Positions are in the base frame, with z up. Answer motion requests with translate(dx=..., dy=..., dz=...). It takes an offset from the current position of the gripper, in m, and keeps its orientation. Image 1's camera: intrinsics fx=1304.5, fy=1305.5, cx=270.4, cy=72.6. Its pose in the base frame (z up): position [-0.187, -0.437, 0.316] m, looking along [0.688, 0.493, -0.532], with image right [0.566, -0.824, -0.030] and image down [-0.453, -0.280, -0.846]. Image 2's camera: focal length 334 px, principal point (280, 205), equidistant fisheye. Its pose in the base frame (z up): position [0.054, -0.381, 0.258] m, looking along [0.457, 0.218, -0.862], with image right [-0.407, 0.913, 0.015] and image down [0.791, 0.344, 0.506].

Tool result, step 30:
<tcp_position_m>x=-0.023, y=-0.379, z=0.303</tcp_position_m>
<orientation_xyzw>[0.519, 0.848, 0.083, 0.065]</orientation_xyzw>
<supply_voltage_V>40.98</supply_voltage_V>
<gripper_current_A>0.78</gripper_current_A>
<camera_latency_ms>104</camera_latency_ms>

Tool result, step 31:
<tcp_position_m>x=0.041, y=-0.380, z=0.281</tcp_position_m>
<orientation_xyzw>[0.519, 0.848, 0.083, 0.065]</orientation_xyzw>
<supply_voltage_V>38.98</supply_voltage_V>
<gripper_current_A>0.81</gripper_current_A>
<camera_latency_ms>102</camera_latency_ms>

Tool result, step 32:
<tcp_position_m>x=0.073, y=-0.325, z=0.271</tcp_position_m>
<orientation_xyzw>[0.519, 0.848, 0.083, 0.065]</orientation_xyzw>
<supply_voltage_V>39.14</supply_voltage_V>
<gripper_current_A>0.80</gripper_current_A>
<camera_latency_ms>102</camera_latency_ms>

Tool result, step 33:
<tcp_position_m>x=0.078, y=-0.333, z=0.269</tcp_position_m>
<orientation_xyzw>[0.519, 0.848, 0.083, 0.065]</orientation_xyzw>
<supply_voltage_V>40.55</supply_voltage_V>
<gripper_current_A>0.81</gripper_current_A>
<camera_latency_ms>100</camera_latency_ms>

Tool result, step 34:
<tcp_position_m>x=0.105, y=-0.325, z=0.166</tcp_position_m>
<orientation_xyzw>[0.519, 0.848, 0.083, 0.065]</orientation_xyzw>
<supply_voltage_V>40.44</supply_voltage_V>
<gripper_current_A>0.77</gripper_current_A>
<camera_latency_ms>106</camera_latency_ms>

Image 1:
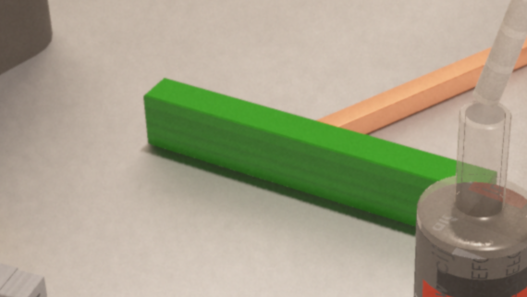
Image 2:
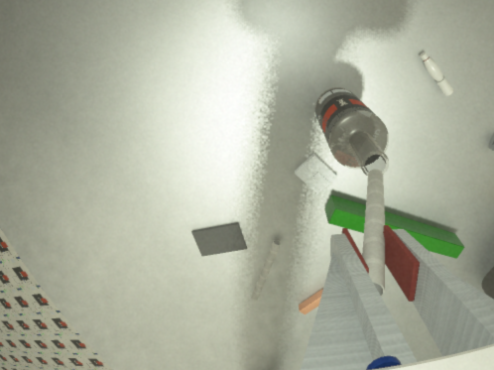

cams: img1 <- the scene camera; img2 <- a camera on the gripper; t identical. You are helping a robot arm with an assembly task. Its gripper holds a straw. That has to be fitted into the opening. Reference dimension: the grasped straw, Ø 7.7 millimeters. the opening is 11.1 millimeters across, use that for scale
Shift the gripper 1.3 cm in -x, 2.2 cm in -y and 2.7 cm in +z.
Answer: translate(dx=-0.013, dy=-0.022, dz=0.027)
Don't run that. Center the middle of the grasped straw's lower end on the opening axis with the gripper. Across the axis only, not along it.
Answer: translate(dx=-0.005, dy=-0.002, dz=0.000)
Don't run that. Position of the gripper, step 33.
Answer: x=0.078, y=-0.333, z=0.269
